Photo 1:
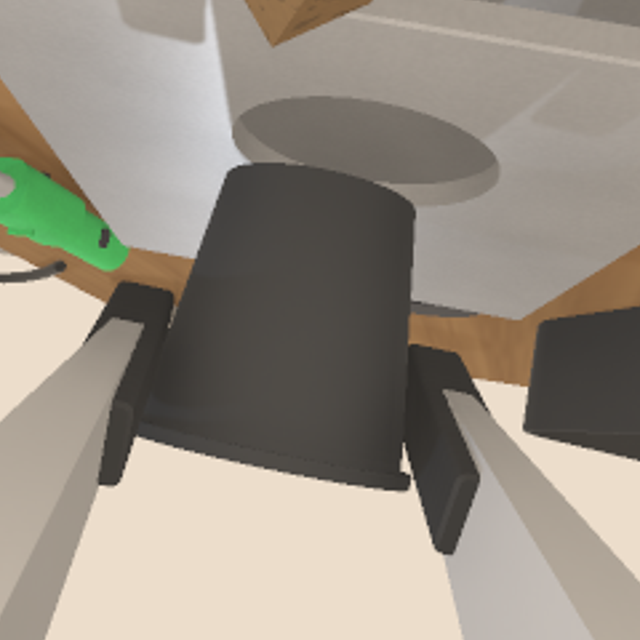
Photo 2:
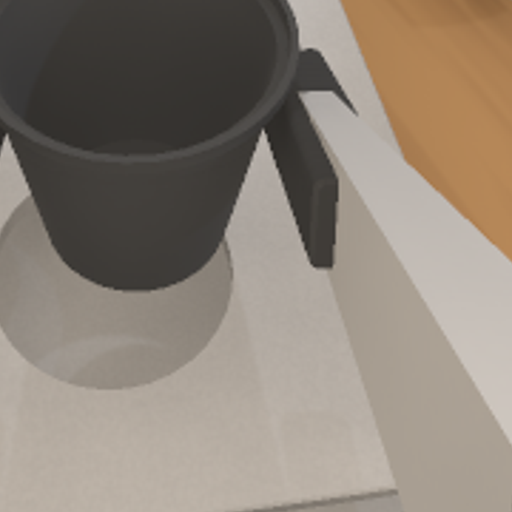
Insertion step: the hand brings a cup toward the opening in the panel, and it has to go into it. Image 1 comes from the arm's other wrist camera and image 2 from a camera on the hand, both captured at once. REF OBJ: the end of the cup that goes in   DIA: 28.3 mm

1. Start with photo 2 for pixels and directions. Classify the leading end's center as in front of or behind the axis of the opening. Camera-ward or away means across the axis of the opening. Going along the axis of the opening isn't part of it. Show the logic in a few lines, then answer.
Photo 2: leading end at (135, 209), opening at (110, 267)
Photo 1: leading end at (320, 196), opening at (362, 159)
Let g be the gap along the axis, d the offset away from photo 2's camera, and s the offset to the right in photo 2
s ≈ 4.4 mm
In photo 2 it looks 8.4 mm out along the axis: 0.45 g + 0.89 d - 0.03 s = 8.4
In photo 1 it looks 6.3 mm out along the axis: 0.93 g + 0.36 d - 0.04 s = 6.3
Solving: g = 4.0 mm, d = 7.5 mm
Final answer: Behind
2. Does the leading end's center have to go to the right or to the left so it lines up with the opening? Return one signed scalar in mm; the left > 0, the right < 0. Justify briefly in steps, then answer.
Leading end at (135, 209), opening at (110, 267)
Gap along the axis ≈ 4.0 mm
Pushed straight in, it lands at (136, 223)
Its miss has a component of 28.1 px to the right
Scale that way ≈ 6.4 px/mm
Offset = 28.1 / 6.4 = 4.4 mm
Final answer: 4.4
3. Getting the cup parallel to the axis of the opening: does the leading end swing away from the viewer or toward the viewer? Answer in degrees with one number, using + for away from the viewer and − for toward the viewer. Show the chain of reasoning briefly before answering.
If it were straight, the cup would be seen about 31° from end-on
It's seen about 34° from end-on
Its back end leans 34 - 31 = 3° away from the viewer, so its leading end points toward the viewer
Final answer: 3
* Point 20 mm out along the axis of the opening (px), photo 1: (336, 297)
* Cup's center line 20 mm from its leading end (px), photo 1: (292, 328)
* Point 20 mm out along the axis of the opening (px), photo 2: (105, 199)
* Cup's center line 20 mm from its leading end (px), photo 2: (134, 127)
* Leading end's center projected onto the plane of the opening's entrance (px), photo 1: (325, 170)
